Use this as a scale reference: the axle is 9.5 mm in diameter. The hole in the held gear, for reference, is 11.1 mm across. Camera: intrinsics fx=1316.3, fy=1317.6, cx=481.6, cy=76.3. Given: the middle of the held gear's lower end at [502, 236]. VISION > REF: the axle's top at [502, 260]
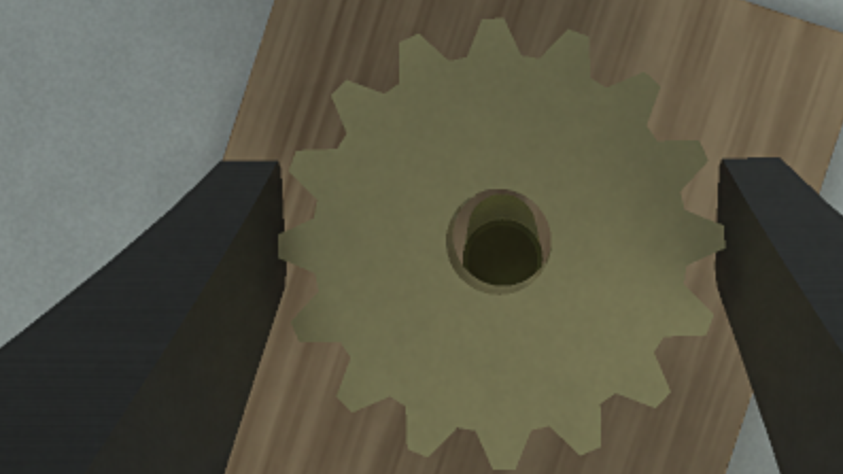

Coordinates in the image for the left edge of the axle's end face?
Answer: [468, 260]

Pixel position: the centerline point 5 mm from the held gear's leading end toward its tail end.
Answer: [500, 239]

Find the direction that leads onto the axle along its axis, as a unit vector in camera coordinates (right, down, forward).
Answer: [0.01, -0.01, 1.00]

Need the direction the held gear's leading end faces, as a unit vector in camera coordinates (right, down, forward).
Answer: [0.06, 0.06, 1.00]

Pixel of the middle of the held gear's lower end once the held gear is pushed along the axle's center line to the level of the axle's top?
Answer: [502, 229]

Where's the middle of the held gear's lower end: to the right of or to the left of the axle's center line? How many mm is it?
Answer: 0.1 mm left

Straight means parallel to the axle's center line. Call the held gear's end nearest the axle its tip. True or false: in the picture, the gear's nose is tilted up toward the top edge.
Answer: False

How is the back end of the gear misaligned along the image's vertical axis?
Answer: Tilted up

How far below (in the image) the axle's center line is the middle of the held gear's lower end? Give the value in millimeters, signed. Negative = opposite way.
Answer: -3.6

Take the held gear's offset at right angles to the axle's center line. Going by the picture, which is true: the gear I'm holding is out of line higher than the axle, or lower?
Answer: higher

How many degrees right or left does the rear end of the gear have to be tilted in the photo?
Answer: 3° right.

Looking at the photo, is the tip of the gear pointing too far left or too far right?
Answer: It's pointing too far right.

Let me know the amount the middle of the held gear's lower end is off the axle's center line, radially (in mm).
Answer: 3.6
